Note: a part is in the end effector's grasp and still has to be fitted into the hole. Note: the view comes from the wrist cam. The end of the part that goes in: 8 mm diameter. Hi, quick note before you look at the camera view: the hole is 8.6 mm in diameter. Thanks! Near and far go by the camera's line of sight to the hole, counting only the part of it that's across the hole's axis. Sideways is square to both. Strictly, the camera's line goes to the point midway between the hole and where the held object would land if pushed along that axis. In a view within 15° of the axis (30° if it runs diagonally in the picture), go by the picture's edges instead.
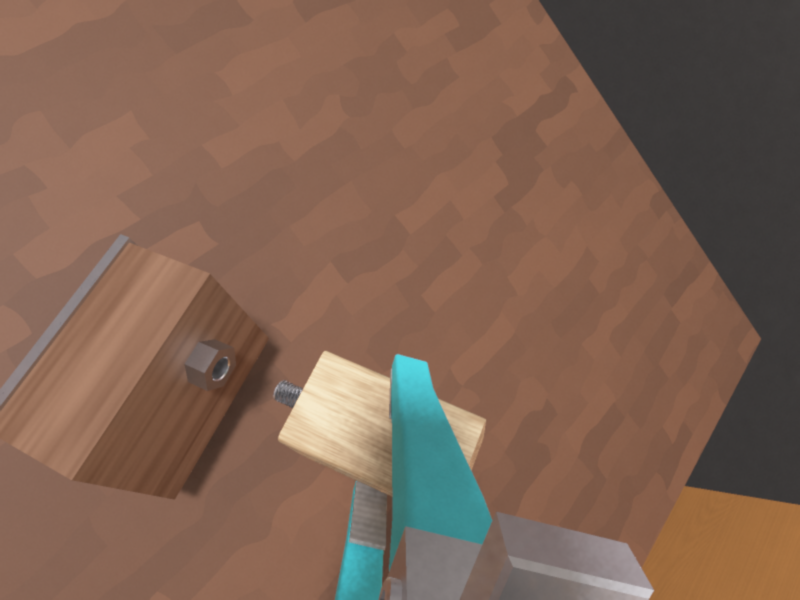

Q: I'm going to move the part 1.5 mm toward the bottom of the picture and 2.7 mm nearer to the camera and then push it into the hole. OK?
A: Yes. It's already straight, so go ahead.
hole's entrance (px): [221, 368]
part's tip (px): [279, 390]
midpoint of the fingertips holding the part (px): [388, 429]
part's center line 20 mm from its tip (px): [328, 411]
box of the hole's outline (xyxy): [212, 357, 229, 380]
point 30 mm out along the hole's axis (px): [290, 400]
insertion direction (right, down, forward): [-0.90, -0.32, 0.28]
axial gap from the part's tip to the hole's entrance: 23.3 mm
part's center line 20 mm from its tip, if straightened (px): [328, 411]
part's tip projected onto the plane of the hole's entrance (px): [226, 366]
